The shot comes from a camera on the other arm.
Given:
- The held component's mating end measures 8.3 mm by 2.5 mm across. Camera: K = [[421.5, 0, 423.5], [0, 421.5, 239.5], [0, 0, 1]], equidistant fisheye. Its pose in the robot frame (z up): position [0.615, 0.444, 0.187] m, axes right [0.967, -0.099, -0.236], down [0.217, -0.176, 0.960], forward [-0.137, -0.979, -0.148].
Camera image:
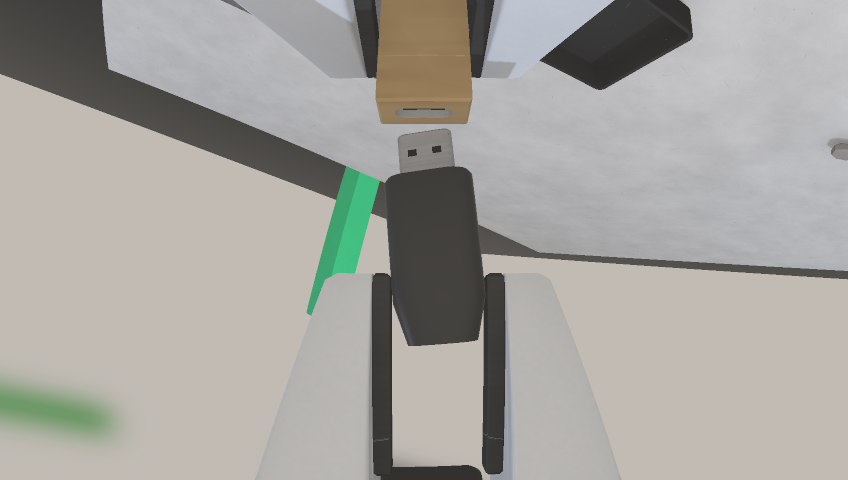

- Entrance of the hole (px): (423, 113)
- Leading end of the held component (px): (424, 134)
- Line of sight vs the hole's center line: 63°
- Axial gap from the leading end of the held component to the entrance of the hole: 3.6 mm
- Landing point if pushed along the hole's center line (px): (424, 113)
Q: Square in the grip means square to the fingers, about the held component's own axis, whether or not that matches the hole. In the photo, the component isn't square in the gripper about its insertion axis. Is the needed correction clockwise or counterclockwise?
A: Clockwise
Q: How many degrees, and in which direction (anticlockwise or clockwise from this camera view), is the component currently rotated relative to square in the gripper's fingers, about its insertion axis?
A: 11°, anticlockwise
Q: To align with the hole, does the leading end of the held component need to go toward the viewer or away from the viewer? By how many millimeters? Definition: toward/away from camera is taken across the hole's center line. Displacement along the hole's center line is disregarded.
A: 0.0 mm
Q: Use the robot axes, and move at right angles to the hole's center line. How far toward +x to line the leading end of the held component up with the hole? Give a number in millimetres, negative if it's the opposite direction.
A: 0.0
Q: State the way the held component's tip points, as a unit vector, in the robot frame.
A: [-0.32, 0.01, -0.95]
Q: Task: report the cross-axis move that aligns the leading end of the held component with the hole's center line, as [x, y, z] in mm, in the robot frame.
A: [0.0, 0.0, 0.0]
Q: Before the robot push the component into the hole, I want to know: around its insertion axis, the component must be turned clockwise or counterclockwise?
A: Clockwise
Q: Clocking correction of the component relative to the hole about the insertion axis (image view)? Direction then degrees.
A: CW 10 deg
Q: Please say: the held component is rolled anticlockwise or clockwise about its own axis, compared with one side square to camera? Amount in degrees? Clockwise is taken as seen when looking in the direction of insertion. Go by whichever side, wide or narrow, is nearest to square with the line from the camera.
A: 8° anticlockwise
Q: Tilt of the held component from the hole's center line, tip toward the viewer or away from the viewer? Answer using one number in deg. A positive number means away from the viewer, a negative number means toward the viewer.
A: 0
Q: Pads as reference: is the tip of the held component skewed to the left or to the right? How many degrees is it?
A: 5° left
